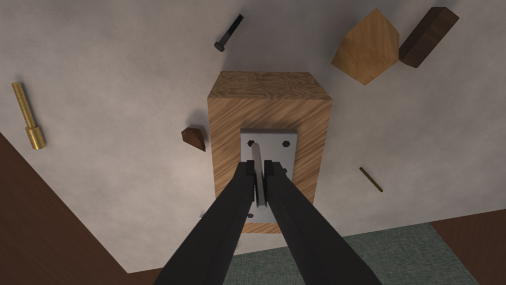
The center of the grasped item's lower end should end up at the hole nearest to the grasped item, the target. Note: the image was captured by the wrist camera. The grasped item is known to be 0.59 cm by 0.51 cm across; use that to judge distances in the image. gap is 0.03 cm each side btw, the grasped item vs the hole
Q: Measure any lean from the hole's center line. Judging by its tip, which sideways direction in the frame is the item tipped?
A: Left
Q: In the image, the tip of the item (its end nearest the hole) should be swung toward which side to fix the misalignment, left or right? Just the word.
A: right
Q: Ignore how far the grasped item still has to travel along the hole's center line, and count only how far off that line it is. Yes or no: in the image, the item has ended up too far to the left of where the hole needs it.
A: No
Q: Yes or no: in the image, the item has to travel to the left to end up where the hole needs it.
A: Yes
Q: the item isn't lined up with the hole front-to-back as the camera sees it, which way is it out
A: forward, toward the camera
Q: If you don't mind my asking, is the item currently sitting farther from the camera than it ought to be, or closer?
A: closer
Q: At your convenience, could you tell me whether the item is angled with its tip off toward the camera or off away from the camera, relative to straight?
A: Toward
